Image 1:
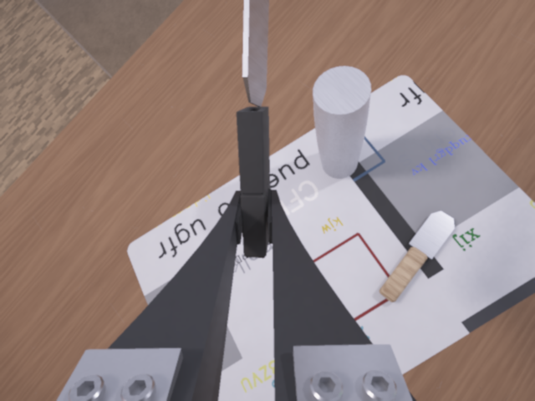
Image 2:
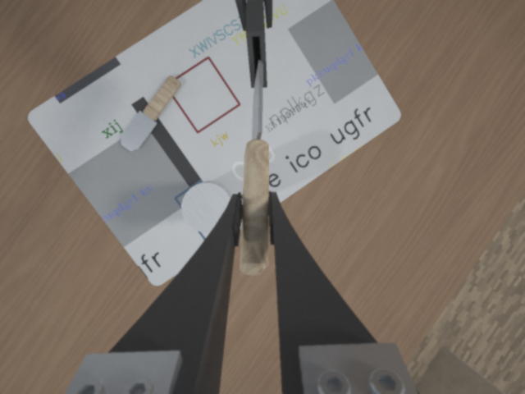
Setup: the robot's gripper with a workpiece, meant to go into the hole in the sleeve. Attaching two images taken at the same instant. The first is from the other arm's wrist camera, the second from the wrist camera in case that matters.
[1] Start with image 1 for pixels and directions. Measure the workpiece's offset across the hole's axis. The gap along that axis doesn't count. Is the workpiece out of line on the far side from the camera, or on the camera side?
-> On the far side from the camera, 3.9 mm.
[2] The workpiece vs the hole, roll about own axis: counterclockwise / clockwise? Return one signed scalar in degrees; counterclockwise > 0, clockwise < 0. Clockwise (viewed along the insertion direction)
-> -12
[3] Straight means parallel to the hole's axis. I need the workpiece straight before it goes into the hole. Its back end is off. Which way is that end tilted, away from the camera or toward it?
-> Away from the camera.
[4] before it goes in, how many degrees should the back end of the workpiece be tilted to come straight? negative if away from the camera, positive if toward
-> +10°
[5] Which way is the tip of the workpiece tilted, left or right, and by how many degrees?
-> Left, 3 degrees
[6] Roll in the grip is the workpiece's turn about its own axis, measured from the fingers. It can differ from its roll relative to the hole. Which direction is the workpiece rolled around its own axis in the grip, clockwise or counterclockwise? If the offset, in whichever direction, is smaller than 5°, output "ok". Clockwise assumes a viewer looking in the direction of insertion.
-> clockwise
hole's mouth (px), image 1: (254, 108)
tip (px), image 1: (255, 104)
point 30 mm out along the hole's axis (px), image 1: (251, 21)
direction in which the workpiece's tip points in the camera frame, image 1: [-0.03, 0.99, 0.16]
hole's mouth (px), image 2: (257, 62)
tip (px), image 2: (258, 70)
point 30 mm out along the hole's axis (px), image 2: (258, 101)
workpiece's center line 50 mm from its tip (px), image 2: (256, 153)
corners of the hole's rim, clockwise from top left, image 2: (251, 37), (259, 36), (262, 83), (255, 84)
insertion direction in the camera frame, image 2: [-0.02, -0.84, 0.55]
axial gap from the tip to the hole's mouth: 1.3 mm
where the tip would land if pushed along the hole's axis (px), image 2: (258, 68)
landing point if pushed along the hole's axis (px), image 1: (255, 108)
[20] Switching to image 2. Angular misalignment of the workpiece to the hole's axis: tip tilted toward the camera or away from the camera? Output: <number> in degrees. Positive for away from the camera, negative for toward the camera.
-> -10
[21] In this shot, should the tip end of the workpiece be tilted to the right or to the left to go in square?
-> It should be tilted to the left.
